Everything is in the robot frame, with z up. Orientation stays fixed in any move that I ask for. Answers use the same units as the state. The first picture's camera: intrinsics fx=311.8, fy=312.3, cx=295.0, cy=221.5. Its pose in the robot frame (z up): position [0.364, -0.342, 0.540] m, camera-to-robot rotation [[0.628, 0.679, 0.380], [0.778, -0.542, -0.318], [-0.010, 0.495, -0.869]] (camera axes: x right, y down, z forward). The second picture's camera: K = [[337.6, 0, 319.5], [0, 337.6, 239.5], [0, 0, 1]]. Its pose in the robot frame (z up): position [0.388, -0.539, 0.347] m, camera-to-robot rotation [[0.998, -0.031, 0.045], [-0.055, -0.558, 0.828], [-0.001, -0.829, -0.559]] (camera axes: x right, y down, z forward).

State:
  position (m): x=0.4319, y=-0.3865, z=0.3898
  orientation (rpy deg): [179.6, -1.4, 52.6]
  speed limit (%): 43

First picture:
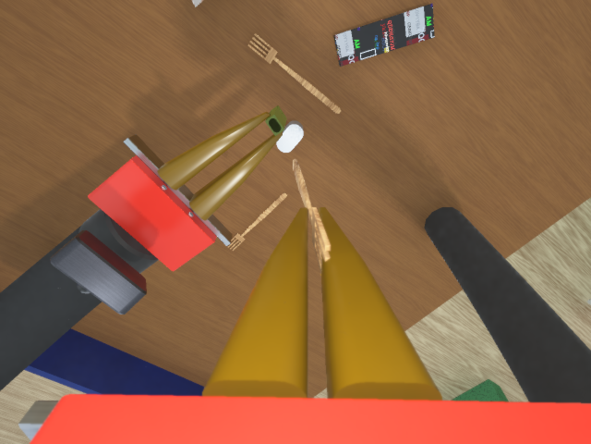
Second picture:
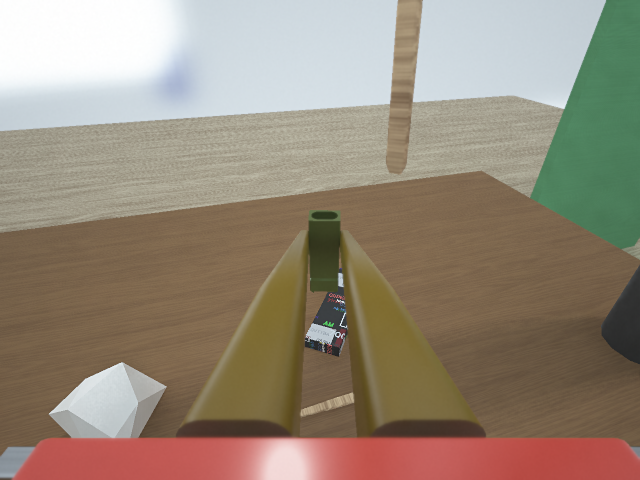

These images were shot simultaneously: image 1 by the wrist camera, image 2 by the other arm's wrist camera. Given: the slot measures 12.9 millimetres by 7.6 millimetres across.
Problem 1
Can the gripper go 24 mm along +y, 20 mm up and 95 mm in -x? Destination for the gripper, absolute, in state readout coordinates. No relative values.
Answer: x=0.3369, y=-0.3625, z=0.4098
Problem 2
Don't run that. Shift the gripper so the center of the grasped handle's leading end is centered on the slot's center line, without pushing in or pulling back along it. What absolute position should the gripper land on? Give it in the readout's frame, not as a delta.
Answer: x=0.4006, y=-0.3840, z=0.3897
